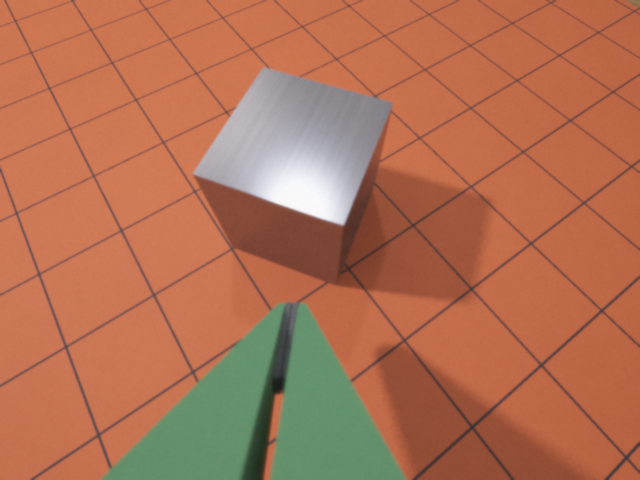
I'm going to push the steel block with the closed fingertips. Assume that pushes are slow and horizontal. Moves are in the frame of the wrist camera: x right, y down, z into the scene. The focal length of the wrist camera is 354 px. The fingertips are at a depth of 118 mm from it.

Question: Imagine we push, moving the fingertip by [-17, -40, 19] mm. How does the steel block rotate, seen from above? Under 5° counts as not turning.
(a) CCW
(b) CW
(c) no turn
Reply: b

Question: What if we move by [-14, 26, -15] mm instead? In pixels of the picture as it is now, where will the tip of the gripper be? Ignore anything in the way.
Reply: [241, 408]

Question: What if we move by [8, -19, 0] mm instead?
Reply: [316, 251]
